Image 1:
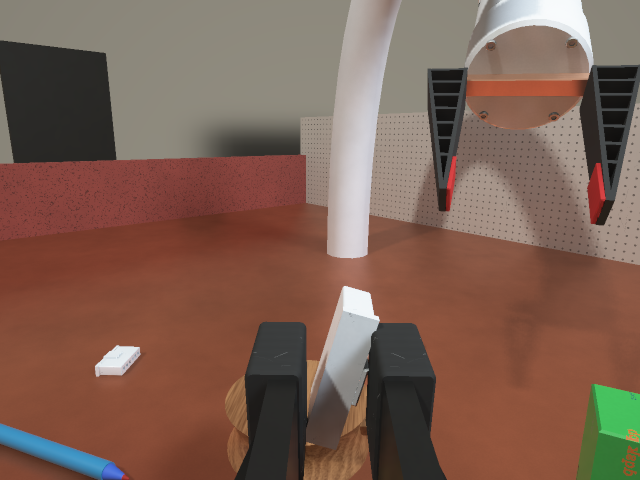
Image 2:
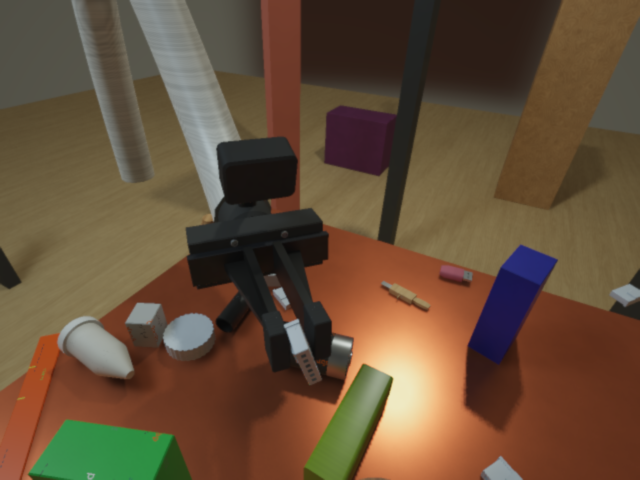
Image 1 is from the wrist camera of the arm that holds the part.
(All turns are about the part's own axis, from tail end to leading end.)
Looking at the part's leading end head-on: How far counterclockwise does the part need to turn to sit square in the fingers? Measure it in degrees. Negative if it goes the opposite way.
-15
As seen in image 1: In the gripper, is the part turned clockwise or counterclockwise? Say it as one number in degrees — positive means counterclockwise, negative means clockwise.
-15
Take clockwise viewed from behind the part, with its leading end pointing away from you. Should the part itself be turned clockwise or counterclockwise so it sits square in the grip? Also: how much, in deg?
counterclockwise, 15°
